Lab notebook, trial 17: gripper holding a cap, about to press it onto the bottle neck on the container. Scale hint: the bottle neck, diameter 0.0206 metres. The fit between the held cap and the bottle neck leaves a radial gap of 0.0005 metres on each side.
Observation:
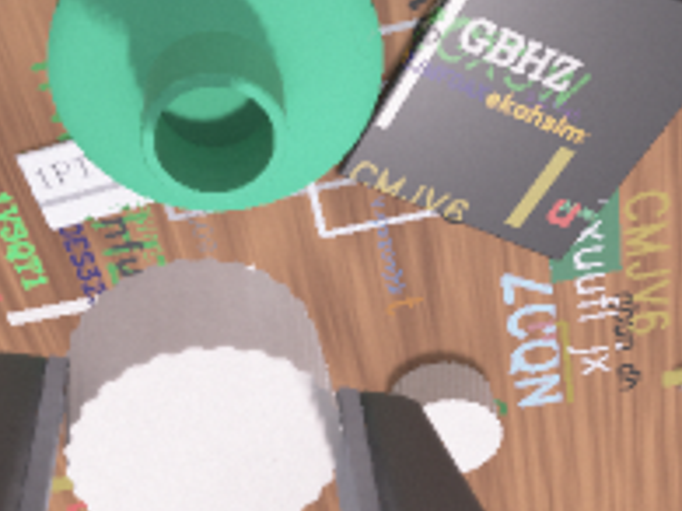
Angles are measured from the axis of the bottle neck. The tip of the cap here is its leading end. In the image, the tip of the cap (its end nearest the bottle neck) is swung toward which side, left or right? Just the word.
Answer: left
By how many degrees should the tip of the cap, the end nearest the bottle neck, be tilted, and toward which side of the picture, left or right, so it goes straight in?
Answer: 6.4° to the right
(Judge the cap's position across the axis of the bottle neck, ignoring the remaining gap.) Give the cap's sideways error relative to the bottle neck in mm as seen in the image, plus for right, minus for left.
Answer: -2.1 mm
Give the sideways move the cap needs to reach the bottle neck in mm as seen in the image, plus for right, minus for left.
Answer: +2.1 mm
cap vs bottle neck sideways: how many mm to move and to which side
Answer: 2.1 mm, right
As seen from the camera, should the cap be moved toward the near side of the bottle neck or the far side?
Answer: near
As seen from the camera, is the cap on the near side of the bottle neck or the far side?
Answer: far
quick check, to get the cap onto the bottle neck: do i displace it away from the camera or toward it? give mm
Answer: toward the camera, 1.4 mm
